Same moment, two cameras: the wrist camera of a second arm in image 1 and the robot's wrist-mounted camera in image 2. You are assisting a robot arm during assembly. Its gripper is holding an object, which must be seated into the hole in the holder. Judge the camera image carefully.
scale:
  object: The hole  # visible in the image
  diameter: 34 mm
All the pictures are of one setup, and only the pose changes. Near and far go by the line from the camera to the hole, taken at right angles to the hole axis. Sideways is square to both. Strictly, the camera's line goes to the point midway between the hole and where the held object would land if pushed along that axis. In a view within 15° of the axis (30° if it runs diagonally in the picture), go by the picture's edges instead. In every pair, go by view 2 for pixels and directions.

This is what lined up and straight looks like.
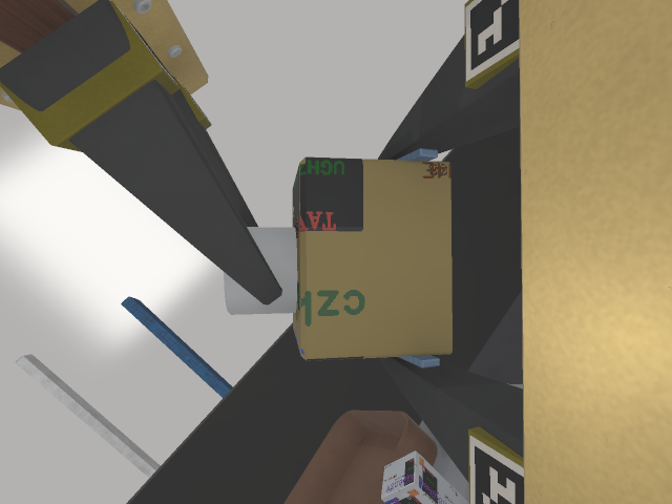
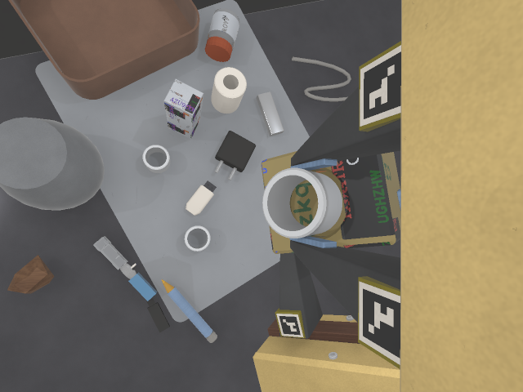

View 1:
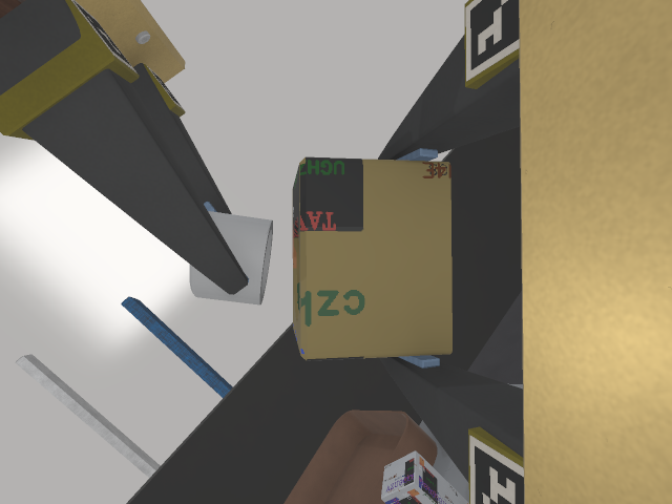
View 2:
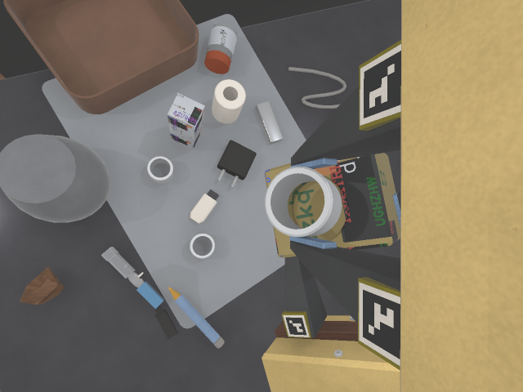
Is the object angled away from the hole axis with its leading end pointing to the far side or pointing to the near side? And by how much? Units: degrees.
8° to the far side
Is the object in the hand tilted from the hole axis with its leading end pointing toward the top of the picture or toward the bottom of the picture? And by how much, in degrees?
4° down
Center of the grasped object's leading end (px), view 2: [310, 205]
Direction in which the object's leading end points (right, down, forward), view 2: [0.41, 0.10, 0.91]

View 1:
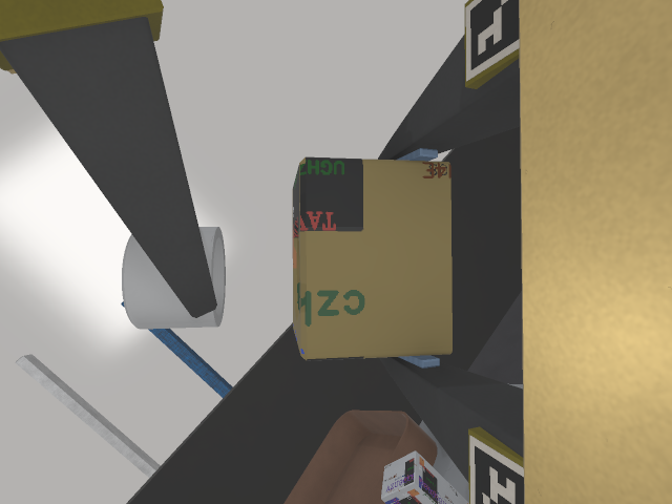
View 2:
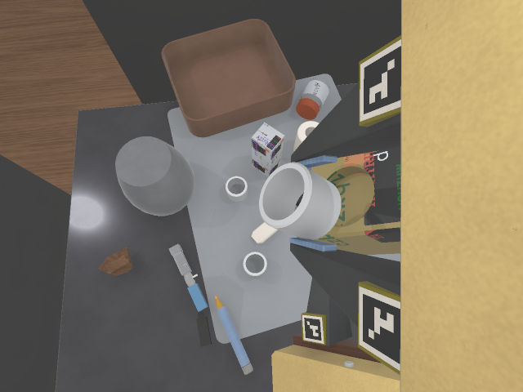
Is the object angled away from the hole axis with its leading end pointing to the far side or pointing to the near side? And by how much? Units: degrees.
0°
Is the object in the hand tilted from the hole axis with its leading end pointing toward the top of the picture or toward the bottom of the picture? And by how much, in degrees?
0°
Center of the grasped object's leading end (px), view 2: [313, 209]
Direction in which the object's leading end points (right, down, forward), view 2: [0.71, 0.32, 0.63]
